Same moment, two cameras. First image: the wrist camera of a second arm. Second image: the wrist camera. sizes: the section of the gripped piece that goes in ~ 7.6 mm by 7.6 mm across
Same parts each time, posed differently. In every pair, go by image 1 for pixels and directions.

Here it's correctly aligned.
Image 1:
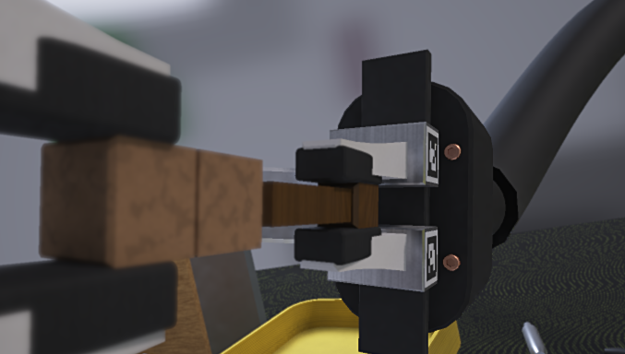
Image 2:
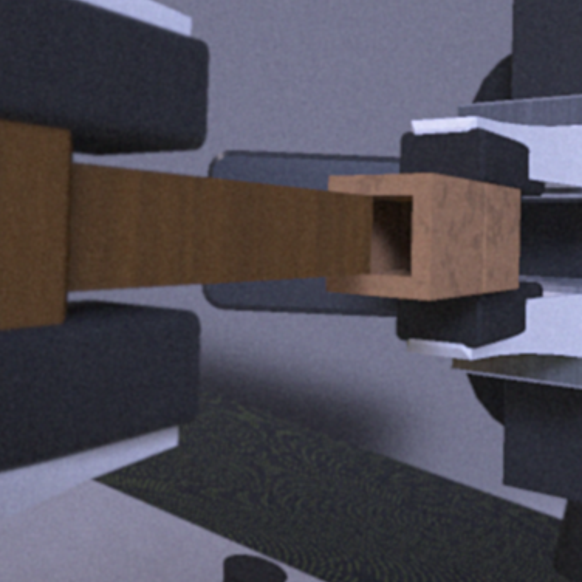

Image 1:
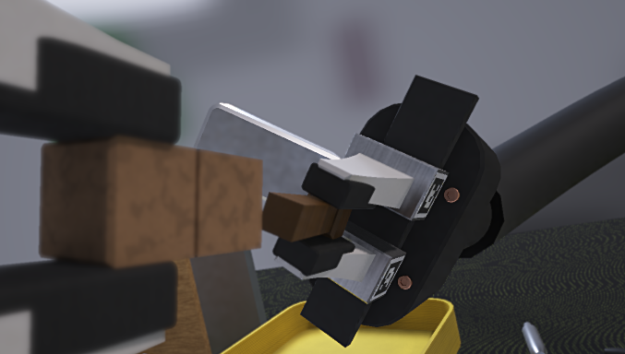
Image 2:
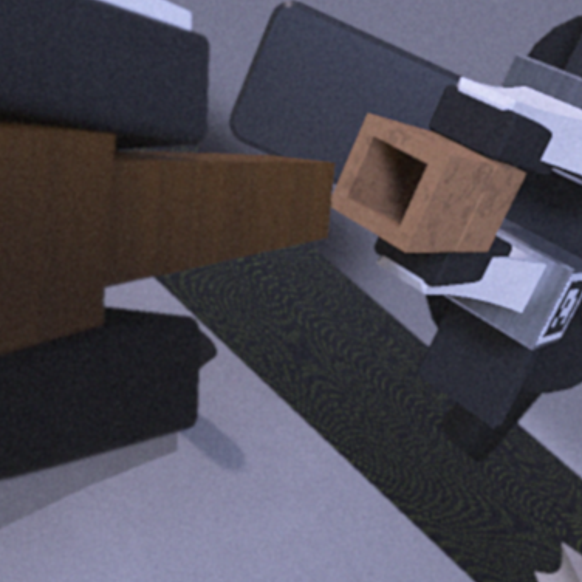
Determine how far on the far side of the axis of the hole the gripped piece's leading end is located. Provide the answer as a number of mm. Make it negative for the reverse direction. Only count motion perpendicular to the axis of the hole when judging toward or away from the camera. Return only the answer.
2

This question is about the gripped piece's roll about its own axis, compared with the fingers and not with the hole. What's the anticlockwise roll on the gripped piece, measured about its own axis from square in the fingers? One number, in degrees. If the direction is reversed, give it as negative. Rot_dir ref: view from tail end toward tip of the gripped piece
-7

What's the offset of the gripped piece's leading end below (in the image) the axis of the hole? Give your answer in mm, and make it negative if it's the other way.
2
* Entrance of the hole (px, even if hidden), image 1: (227, 203)

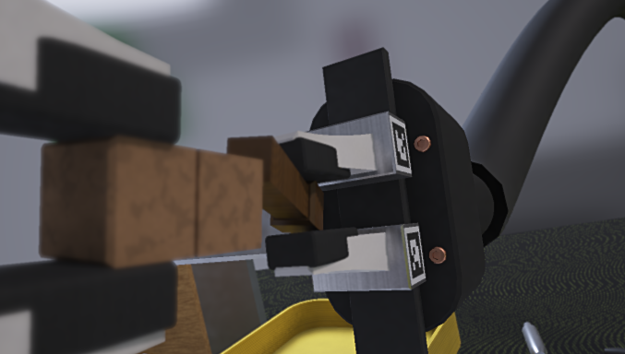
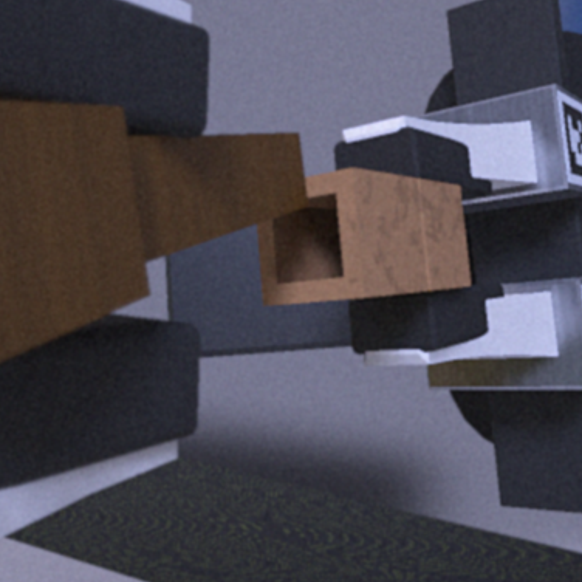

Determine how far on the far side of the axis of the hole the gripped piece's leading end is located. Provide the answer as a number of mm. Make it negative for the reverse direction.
-1

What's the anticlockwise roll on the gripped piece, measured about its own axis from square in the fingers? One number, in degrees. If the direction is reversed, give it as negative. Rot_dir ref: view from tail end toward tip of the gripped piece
7

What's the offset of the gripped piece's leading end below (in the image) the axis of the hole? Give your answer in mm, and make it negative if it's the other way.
-7
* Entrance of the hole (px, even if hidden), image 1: (227, 203)

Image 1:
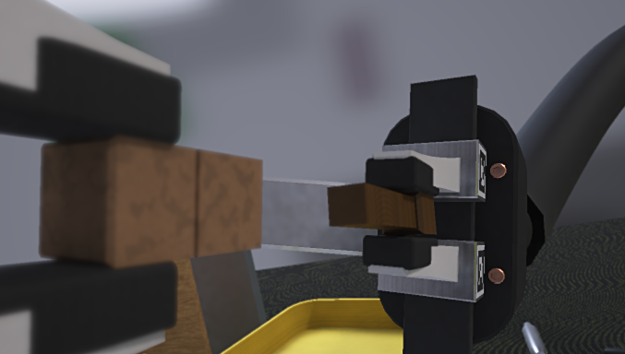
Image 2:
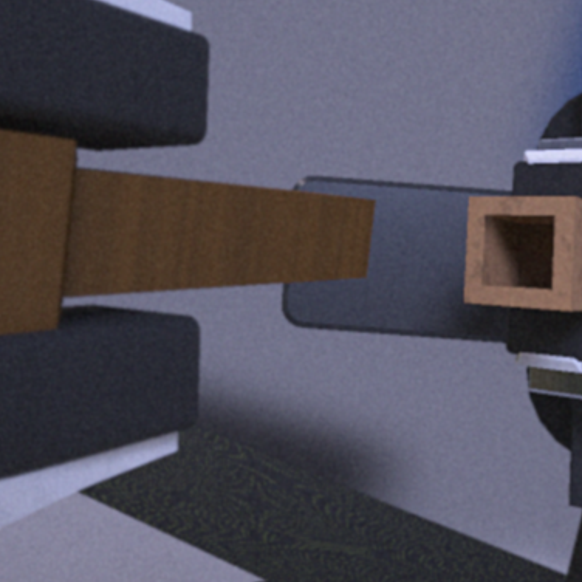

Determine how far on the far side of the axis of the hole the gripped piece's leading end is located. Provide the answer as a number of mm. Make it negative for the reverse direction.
-10

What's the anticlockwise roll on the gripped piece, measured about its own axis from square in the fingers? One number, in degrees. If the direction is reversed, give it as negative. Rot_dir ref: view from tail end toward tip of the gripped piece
-6
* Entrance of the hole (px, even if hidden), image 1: (227, 203)
